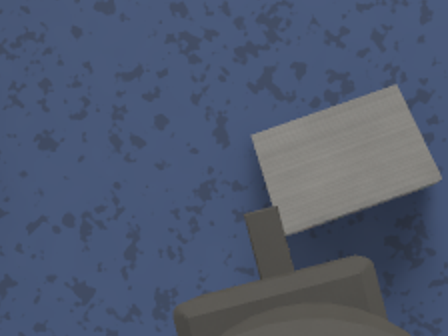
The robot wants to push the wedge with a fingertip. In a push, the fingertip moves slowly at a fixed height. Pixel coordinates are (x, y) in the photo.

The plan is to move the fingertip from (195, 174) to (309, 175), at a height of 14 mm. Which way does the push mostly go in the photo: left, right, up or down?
right

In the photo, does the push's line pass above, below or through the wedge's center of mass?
Through it

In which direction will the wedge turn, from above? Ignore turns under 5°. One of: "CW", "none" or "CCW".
none
